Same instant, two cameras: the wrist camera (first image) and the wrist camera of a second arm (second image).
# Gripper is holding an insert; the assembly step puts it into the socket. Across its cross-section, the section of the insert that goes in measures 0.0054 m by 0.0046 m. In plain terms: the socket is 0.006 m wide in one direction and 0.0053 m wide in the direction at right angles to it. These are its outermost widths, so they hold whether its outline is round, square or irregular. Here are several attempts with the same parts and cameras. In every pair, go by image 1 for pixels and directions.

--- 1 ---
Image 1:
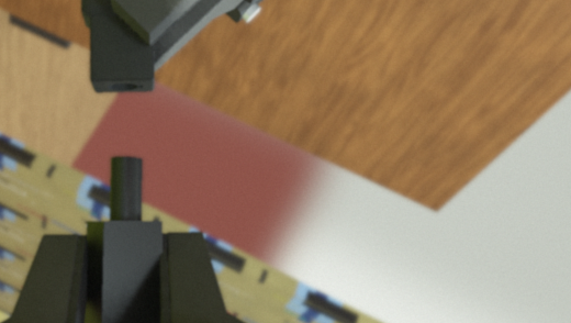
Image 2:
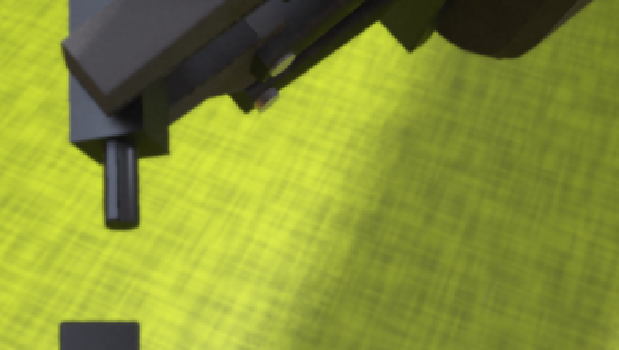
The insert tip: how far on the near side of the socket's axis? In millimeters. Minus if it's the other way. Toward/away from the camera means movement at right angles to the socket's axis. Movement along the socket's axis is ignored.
2
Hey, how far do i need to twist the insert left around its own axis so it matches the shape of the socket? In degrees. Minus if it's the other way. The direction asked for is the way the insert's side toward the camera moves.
21
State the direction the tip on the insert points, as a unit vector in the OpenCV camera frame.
[0.00, -0.98, 0.20]

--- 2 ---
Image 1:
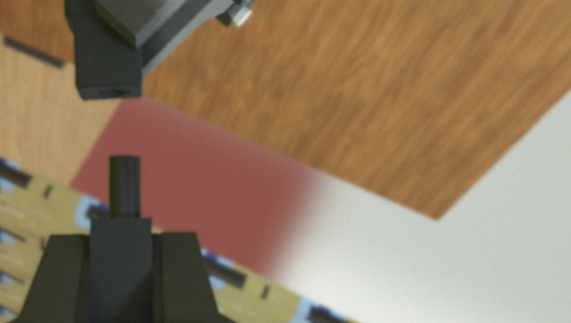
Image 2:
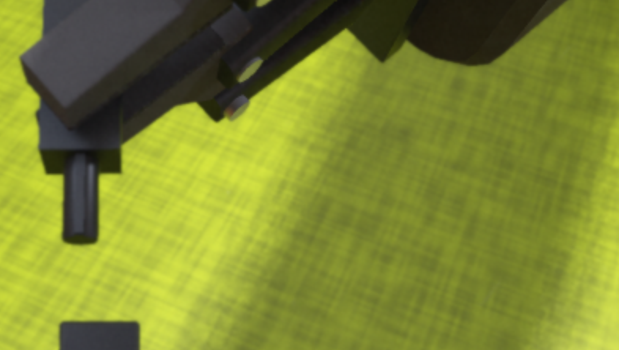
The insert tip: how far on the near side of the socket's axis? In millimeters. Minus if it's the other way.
-3
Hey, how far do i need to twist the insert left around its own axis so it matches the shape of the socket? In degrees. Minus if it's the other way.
0
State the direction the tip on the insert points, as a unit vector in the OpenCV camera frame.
[-0.02, -0.97, 0.25]

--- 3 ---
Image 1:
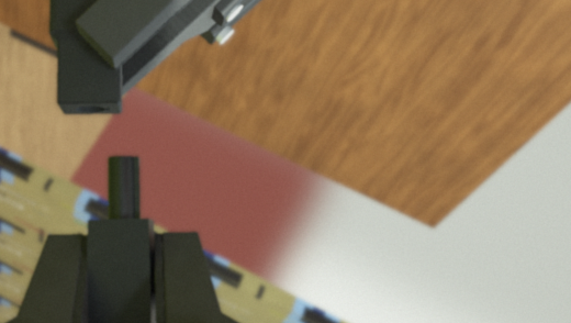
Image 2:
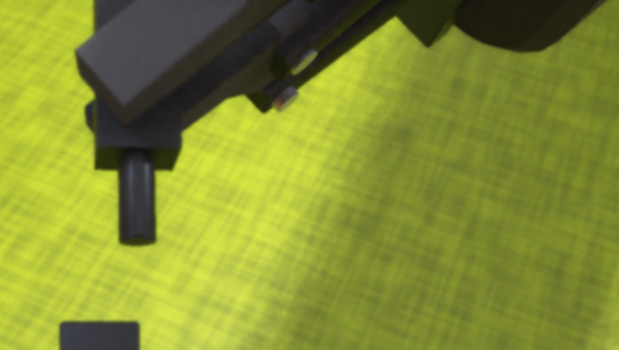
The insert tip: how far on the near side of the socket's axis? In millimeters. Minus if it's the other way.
5
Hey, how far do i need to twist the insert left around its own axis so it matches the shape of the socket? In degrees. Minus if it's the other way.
-5
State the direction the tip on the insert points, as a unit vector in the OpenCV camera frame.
[-0.03, -0.97, 0.23]

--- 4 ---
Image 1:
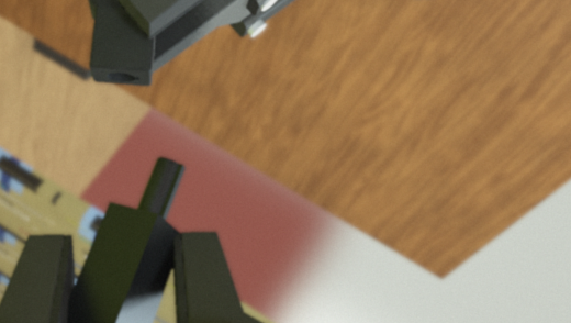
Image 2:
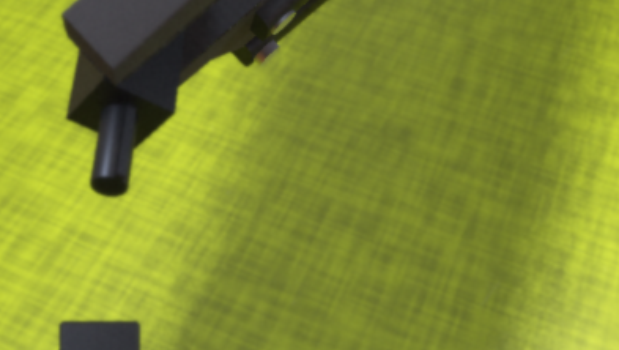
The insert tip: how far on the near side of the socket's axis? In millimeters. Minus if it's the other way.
1
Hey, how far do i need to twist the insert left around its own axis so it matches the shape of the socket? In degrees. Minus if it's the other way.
-30
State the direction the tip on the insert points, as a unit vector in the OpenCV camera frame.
[0.36, -0.85, 0.37]

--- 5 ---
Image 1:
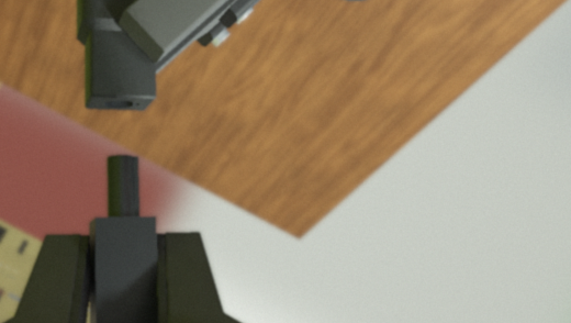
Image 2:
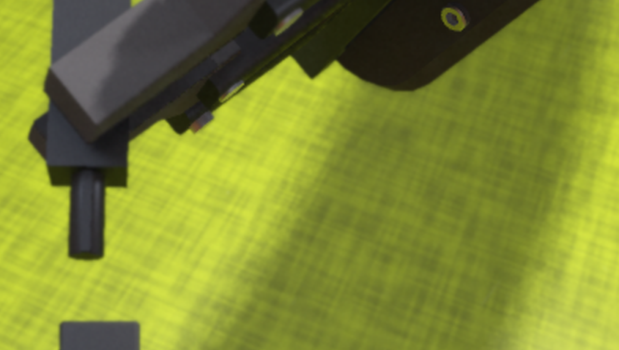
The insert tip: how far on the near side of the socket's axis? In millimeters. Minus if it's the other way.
-2
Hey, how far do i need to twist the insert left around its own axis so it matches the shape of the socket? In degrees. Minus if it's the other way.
-1
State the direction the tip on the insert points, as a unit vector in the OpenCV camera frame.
[-0.03, -0.96, 0.27]

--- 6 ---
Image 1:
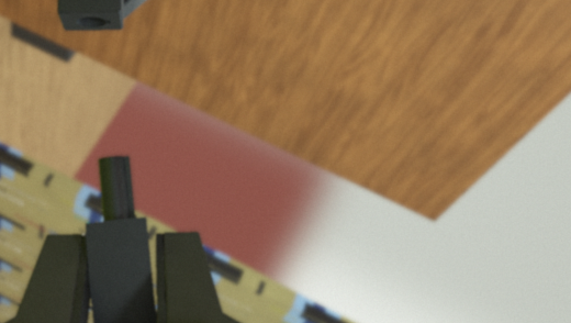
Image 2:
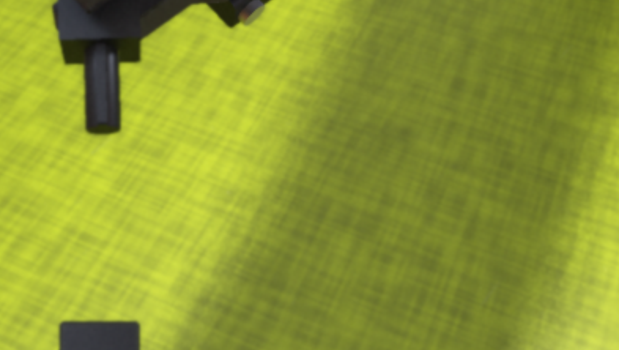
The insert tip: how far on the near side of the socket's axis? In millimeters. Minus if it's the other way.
0
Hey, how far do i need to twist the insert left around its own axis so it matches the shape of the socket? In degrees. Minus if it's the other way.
0
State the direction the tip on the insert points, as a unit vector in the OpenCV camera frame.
[-0.11, -0.97, 0.22]
